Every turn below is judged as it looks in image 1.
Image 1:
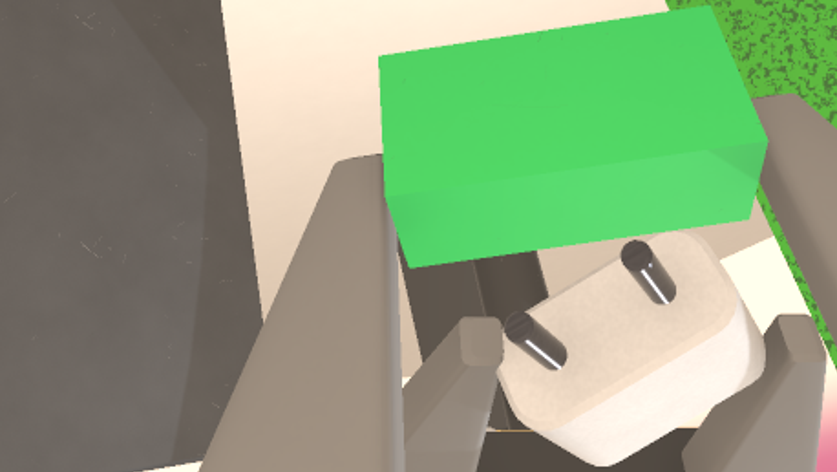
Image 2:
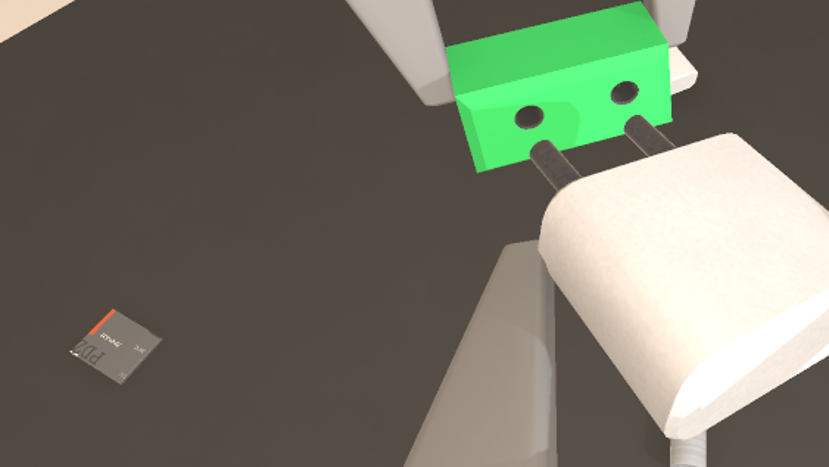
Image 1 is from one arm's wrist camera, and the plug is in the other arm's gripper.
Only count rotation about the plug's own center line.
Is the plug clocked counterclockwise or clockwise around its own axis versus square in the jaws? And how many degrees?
counterclockwise, 20 degrees
